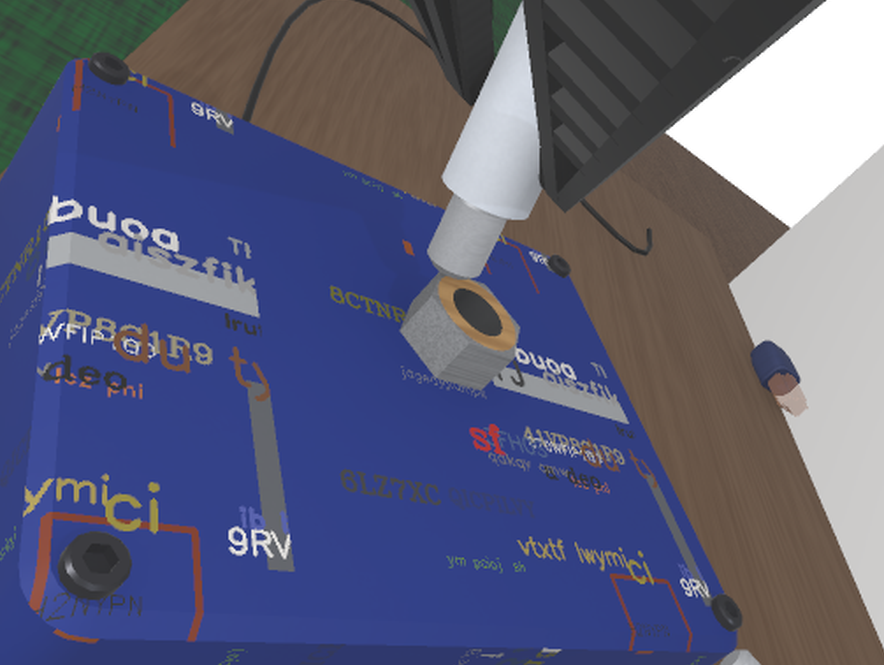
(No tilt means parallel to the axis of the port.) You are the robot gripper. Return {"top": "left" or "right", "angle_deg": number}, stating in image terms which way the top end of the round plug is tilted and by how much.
{"top": "left", "angle_deg": 15.5}
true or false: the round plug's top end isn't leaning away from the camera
false
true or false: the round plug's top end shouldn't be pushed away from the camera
true
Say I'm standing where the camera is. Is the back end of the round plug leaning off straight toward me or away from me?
Away
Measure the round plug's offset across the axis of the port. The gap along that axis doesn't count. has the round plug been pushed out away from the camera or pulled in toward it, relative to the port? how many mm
pushed out away from the camera, 2.7 mm
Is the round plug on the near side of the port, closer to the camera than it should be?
No
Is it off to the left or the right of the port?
left
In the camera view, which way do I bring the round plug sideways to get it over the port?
To the right
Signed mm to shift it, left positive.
-8.1 mm
